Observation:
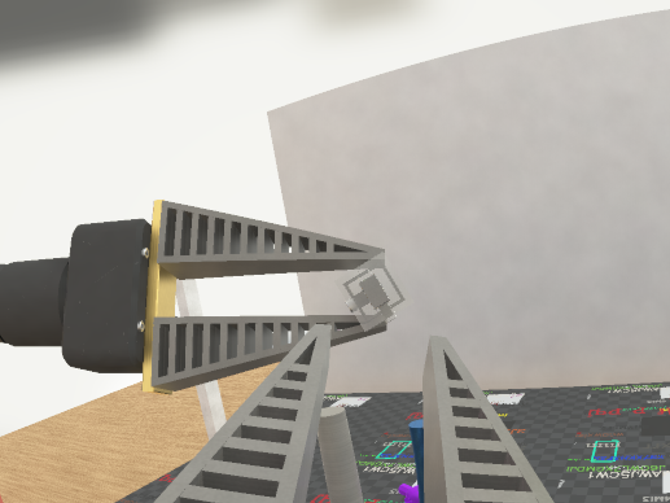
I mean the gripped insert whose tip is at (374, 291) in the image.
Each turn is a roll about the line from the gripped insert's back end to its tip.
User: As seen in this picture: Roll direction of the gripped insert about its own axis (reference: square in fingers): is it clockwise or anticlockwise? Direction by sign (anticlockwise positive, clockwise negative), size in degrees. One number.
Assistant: 30
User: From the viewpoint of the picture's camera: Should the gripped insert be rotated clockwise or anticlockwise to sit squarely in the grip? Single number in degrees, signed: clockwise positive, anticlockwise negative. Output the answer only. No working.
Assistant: 30
